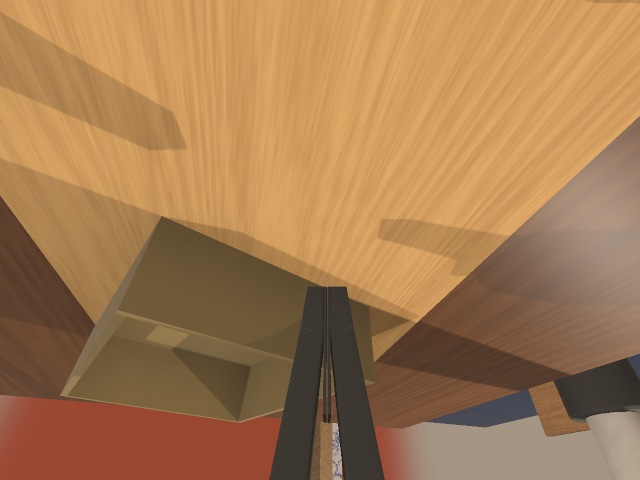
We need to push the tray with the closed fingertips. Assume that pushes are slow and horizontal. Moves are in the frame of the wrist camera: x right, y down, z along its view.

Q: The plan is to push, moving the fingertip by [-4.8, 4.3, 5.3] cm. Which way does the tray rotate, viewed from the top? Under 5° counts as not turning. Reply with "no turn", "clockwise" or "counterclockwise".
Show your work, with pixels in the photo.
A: The push goes from [327, 296] to [240, 355].
In the photo, it goes mostly left.
The center of mass is at [215, 340]. Projected to the push's height, it's at [206, 379].
The push's line passes through the center of mass.
Pushing left, through the center of mass, slides it with almost no turn.
Answer: no turn

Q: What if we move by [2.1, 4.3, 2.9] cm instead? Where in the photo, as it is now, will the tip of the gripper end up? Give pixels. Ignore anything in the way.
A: [368, 373]

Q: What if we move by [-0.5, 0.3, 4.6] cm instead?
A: [315, 285]

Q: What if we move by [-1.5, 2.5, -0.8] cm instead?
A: [287, 365]

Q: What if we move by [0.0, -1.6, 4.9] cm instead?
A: [325, 251]

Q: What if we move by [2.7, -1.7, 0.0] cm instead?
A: [395, 253]
